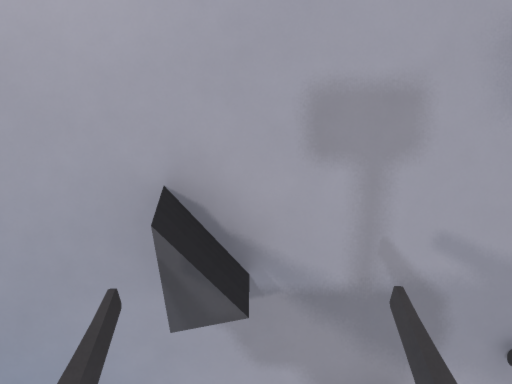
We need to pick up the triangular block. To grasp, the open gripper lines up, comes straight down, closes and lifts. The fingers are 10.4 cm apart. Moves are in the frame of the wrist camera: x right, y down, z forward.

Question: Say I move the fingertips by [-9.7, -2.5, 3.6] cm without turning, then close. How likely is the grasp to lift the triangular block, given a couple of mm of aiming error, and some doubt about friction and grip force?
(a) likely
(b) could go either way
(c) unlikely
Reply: c

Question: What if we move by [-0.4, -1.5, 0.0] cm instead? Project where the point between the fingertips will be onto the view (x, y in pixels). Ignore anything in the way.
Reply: [244, 254]

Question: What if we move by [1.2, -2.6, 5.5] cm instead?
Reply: [278, 218]
